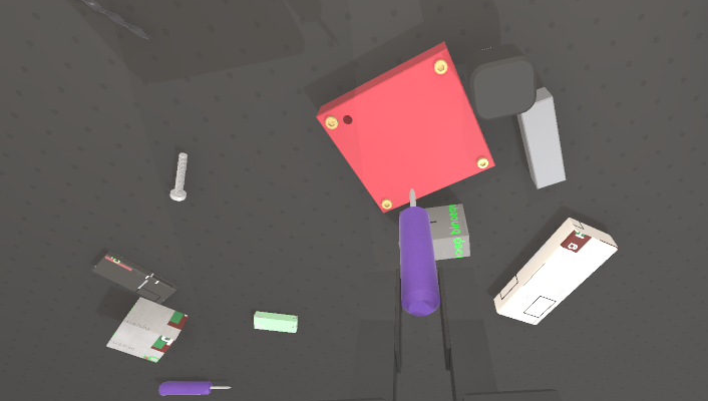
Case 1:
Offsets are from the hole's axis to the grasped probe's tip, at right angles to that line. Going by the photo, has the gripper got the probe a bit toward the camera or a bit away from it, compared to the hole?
A bit away from the camera, 5.5 mm.
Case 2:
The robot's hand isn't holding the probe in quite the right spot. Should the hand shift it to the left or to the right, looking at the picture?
It should shift it to the left.
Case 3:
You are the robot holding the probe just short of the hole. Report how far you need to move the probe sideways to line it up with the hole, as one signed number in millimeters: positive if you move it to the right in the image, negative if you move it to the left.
-31.8 mm
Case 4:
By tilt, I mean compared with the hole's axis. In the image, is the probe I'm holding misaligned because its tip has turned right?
No
